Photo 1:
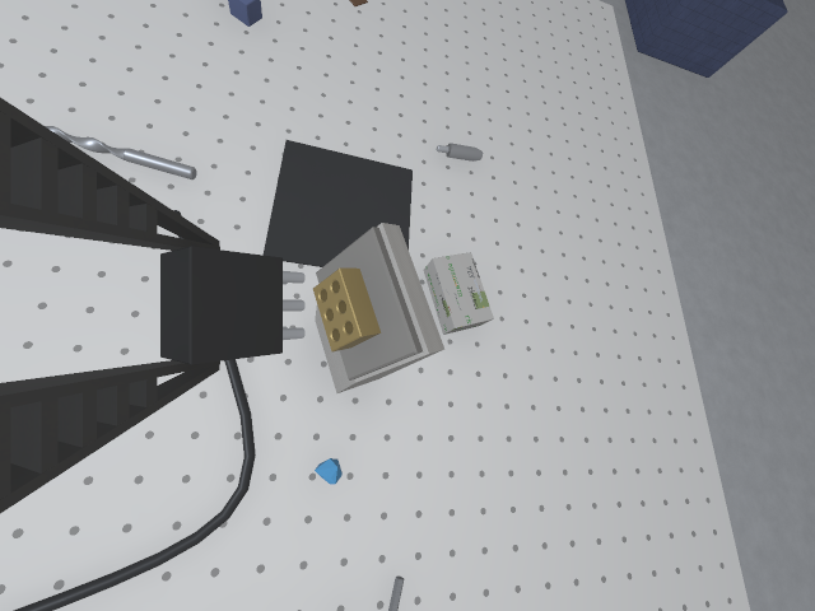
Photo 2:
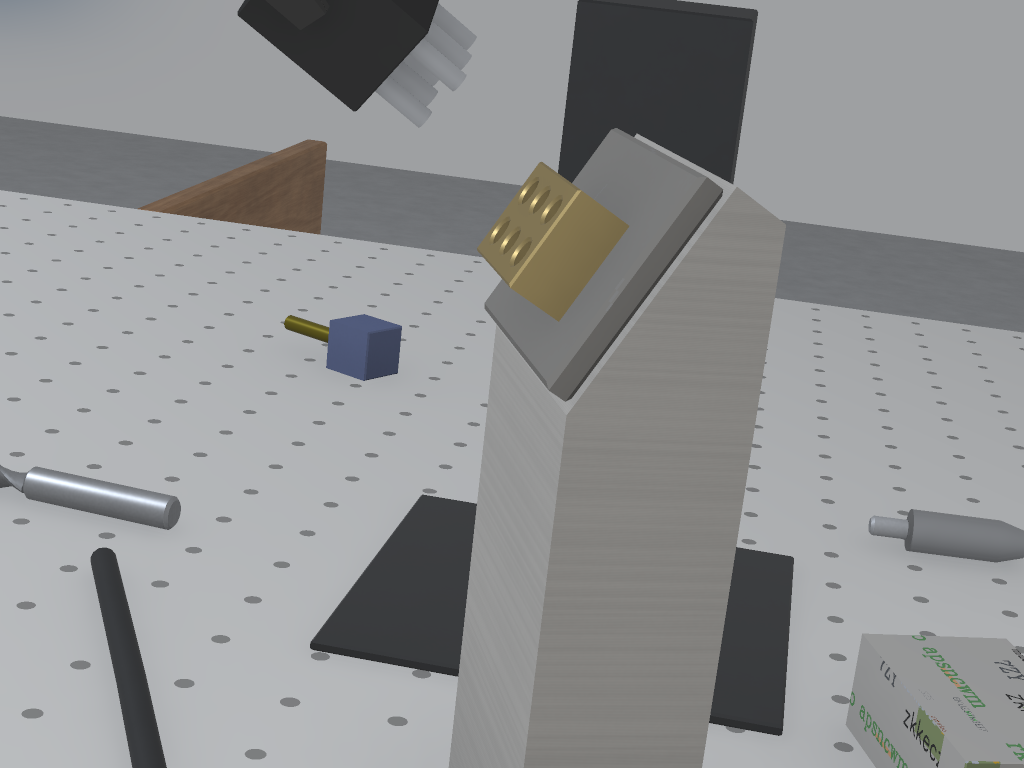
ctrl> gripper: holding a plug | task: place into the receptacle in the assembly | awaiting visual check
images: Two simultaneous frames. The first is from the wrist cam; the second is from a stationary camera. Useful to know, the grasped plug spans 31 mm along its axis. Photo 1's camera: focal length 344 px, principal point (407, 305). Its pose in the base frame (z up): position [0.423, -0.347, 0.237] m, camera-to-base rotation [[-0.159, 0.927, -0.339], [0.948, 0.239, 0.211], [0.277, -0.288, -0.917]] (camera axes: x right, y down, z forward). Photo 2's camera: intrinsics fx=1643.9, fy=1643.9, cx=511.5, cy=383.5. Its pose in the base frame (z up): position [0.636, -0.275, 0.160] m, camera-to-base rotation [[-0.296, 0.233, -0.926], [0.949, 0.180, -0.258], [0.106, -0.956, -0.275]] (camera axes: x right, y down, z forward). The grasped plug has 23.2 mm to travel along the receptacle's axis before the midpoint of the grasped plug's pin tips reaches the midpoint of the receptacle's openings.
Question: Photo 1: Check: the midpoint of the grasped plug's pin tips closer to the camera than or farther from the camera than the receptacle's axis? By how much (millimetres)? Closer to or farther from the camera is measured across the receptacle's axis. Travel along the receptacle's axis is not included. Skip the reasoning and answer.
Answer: closer, 10.0 mm
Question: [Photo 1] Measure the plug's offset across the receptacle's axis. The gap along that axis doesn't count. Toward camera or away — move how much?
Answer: 10.0 mm away from the camera.
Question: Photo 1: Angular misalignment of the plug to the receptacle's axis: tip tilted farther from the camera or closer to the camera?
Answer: farther
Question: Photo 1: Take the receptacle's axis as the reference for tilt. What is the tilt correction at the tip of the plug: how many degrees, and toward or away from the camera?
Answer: 3° toward the camera
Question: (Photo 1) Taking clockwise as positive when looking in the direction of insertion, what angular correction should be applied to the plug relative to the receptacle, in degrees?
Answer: -22°
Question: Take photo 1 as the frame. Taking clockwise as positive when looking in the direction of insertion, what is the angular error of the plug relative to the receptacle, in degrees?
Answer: 22°
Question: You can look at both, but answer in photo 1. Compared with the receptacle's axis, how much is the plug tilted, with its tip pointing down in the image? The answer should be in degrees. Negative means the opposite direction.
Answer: 4
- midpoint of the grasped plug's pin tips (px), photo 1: (293, 305)
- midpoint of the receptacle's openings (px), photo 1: (335, 311)
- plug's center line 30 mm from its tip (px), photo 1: (179, 305)
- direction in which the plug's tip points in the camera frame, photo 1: [0.60, 0.00, 0.80]
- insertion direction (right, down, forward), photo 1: [0.63, -0.07, 0.77]
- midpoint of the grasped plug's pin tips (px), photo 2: (448, 81)
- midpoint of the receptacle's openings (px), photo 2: (524, 220)
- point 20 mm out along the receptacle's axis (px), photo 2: (424, 148)
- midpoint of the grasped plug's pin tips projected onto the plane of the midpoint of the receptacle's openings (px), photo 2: (564, 167)
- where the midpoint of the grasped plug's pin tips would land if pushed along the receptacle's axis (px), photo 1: (352, 301)
